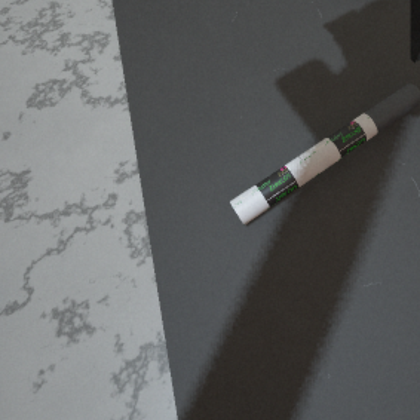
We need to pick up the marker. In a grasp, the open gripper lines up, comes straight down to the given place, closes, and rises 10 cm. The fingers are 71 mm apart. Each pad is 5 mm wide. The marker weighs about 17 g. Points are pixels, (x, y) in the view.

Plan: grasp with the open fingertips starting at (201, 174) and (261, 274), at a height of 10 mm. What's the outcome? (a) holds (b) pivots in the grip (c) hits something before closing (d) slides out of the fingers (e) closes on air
e
